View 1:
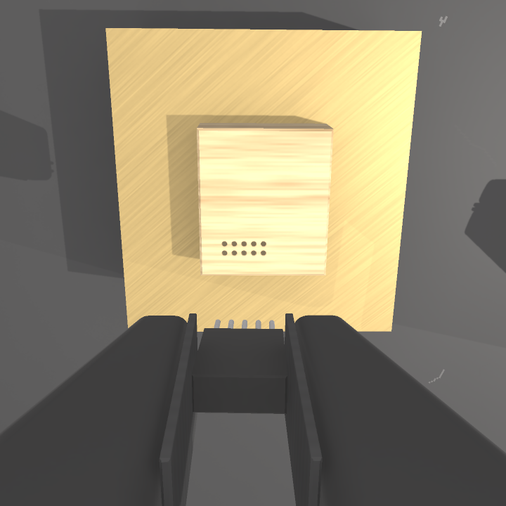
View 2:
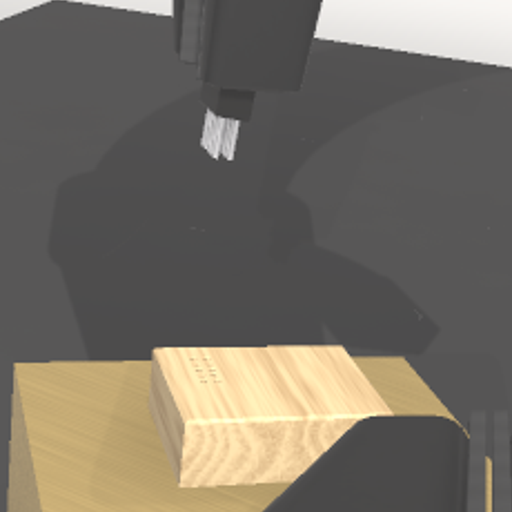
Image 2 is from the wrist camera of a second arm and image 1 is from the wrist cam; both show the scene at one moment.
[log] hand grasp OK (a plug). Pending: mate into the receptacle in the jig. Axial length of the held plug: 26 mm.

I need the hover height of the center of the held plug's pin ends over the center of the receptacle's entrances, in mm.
42.2

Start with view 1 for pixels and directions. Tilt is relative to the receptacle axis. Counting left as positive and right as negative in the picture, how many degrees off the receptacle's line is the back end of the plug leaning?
2°

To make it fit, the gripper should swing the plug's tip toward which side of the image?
Left

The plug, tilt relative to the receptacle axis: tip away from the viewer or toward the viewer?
away

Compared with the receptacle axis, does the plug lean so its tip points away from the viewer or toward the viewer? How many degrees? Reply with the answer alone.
6 degrees away

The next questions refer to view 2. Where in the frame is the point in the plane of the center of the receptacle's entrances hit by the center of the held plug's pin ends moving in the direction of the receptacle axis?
(196, 369)

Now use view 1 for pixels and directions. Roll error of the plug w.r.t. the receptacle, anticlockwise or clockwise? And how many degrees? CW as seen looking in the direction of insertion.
0 degrees

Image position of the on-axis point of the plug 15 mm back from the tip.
(242, 362)

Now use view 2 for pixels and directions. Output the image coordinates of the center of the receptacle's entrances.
(205, 369)

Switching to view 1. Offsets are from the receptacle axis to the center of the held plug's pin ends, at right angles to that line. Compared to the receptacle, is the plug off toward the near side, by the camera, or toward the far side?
Toward the far side, 1.7 mm.

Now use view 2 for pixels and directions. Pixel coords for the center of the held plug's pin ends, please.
(216, 152)

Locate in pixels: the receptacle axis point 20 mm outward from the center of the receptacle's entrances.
(214, 269)

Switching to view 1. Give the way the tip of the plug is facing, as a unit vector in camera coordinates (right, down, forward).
[0.02, -0.23, 0.97]

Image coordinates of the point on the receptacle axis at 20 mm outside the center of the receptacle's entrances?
(244, 277)

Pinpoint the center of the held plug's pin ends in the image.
(244, 328)

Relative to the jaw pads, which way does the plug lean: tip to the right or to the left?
right

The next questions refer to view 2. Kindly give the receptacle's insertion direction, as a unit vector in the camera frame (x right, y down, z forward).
[-0.16, 0.94, 0.29]

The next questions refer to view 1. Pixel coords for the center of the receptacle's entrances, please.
(243, 248)

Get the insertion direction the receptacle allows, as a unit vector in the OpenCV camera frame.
[-0.02, -0.33, 0.94]

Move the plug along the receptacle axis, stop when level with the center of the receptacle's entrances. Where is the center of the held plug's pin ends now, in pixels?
(243, 254)
